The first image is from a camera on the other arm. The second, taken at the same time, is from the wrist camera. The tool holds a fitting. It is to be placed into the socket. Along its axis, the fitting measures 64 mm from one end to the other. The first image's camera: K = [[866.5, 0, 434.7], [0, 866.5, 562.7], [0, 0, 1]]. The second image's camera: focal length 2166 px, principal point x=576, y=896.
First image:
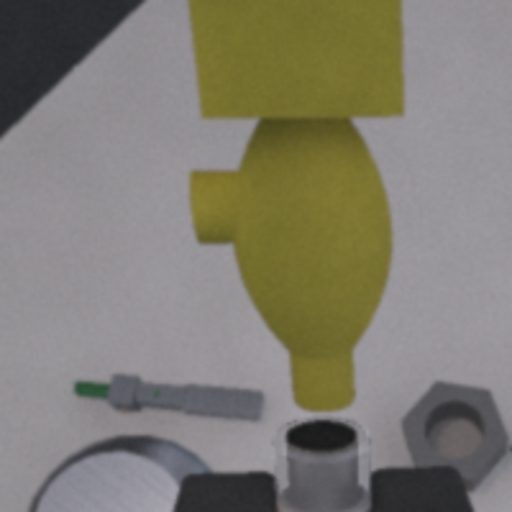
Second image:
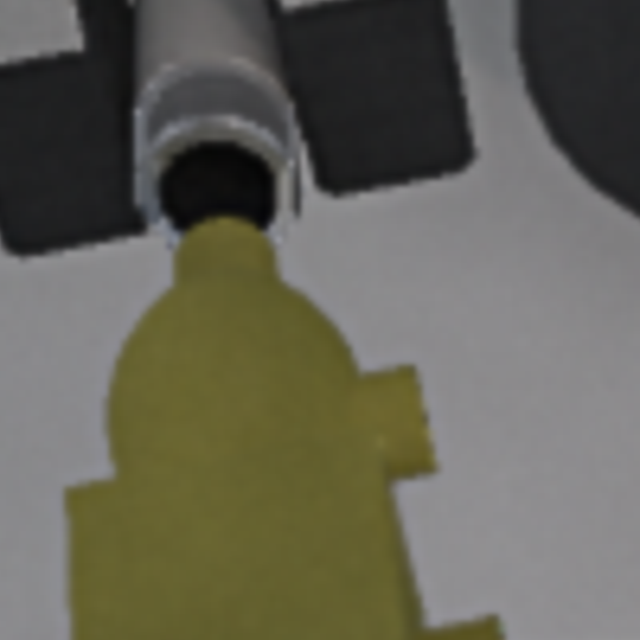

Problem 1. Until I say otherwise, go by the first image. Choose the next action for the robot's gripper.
Shift the fitting 2.8 mm toward the camera. Then slide it straight in.
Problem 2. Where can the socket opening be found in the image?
x=321, y=435
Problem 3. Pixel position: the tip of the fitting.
x=324, y=400
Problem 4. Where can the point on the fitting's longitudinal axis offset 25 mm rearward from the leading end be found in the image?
x=303, y=99
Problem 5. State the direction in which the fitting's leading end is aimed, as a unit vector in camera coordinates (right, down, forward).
[-0.01, 0.83, 0.56]
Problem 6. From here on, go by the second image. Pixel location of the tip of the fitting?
x=225, y=263
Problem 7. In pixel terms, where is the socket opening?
x=218, y=195
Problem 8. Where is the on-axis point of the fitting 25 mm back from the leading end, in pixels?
x=252, y=557
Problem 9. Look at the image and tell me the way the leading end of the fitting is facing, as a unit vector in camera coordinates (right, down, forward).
[-0.16, -0.75, 0.64]
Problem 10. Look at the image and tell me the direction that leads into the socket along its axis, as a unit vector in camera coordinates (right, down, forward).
[-0.13, -0.75, 0.65]
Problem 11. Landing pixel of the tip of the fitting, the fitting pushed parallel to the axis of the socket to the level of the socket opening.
x=224, y=240
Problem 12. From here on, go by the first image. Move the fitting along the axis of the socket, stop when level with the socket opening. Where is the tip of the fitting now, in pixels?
x=325, y=422
